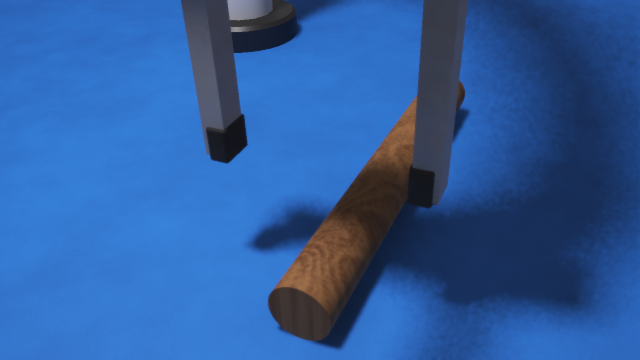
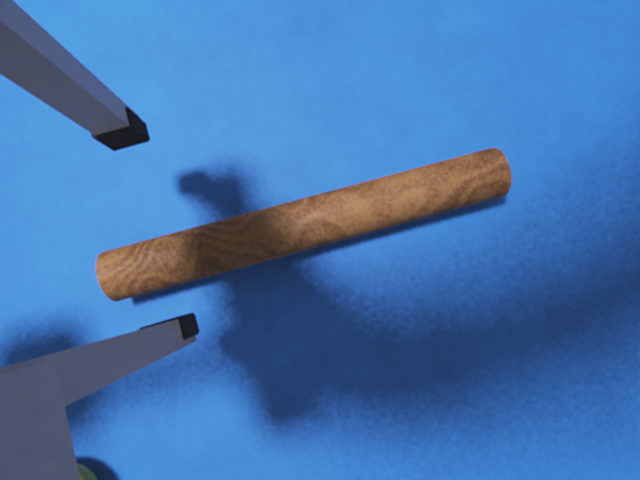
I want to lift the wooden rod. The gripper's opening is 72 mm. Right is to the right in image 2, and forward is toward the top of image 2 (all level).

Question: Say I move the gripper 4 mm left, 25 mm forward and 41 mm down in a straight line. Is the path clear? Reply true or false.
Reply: false
